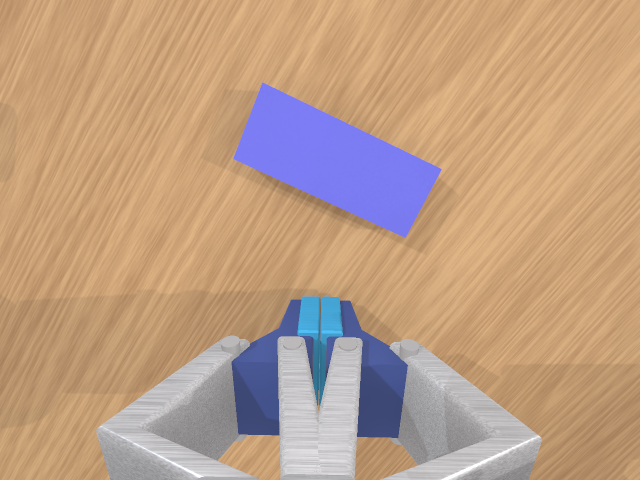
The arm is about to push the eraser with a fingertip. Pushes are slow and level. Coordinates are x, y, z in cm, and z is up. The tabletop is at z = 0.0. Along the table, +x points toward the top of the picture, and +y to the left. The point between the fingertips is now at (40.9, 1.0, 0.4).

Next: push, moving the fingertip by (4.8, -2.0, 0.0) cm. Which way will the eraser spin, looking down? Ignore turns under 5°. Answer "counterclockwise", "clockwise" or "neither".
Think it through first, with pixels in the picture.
The push goes from (320, 331) to (387, 183).
In the picture, it goes mostly up.
The center of mass is at (336, 163).
The push's line passes right of the center of mass.
Pushing up, right of the center of mass, turns it counterclockwise.
Answer: counterclockwise

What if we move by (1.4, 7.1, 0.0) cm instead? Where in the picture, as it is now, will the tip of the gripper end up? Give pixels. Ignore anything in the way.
(101, 290)
